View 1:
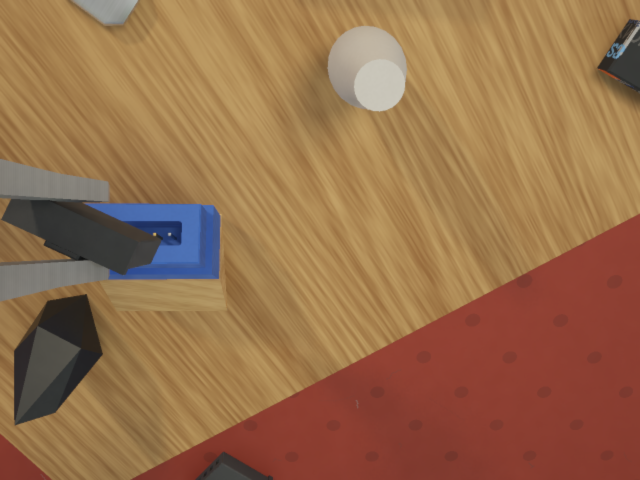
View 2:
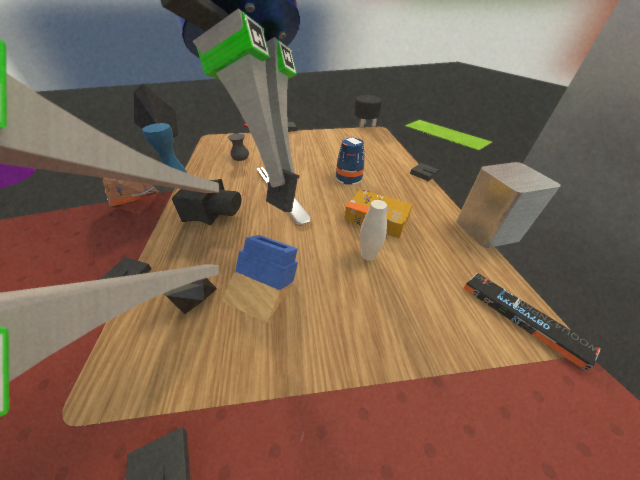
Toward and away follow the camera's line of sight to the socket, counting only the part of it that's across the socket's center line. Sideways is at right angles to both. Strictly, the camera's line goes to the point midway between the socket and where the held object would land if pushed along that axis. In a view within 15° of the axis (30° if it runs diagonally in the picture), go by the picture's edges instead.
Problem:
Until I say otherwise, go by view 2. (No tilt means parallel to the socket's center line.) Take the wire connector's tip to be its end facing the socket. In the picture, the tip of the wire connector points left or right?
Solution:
right

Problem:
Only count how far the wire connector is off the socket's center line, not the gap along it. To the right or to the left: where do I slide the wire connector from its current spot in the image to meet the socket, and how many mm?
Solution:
To the right, 1 mm

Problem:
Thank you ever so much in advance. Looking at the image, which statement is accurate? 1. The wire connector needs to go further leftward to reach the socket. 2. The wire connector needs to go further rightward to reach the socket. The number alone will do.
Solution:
2

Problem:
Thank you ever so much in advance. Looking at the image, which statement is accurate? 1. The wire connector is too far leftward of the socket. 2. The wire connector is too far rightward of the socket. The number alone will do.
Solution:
1

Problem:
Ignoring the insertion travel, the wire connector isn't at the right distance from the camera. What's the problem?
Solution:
It's too close to the camera.

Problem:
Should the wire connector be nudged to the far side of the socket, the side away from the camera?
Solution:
Yes

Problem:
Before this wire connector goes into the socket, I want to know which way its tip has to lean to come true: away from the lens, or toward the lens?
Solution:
Toward the lens

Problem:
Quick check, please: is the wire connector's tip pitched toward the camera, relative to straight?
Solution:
No
